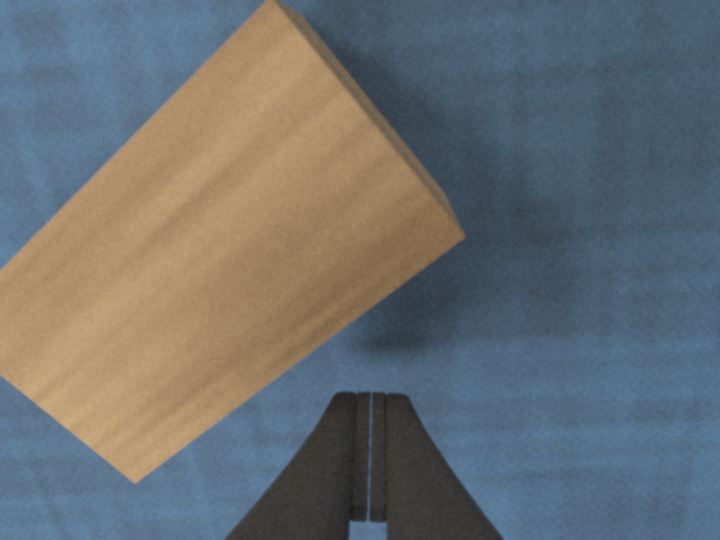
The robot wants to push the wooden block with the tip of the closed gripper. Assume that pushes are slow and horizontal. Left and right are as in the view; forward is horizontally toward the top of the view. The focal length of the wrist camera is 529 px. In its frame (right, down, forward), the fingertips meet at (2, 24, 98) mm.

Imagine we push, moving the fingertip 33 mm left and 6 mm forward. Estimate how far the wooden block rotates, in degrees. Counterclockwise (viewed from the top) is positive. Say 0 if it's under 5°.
-20
